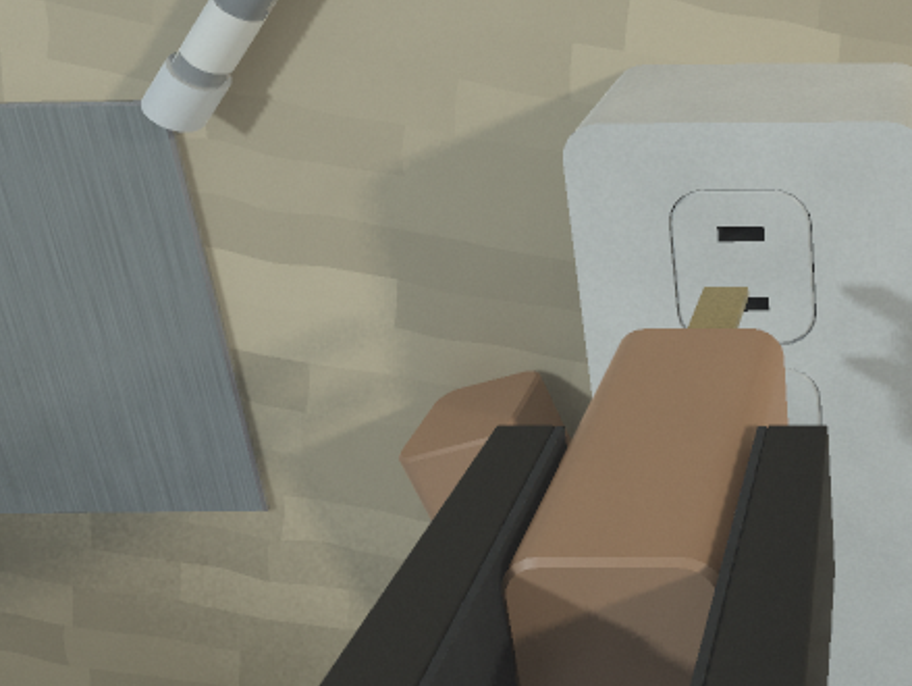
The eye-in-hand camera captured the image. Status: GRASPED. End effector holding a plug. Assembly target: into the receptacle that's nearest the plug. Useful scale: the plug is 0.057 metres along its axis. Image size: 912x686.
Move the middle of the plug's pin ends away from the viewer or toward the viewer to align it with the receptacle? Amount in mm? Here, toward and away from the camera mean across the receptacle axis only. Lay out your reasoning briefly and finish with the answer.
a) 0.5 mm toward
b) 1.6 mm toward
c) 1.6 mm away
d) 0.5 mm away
Tip at [730, 328], receptacle at [743, 269]
Gap along the axis ≈ 19.0 mm
Pushed straight in, it lands at [752, 263]
Its miss has a component of 8.7 px toward the viewer
Scale that way ≈ 5.48 px/mm
Offset = 8.7 / 5.48 = 1.6 mm
So: c
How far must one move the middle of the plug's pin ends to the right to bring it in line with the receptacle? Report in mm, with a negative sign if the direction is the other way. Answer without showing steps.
-1.0
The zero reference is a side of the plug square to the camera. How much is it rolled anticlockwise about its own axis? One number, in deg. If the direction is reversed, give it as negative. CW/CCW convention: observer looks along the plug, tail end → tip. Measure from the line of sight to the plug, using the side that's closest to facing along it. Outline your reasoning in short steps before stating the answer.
Across its tip, its midline runs from [708, 328] to [751, 328]
Square to the camera, that would run from [709, 322] to [750, 334]
So it's rolled about 20° anticlockwise
So: +20
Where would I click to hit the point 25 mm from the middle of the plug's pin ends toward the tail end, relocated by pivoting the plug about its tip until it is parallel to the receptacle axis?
[692, 440]
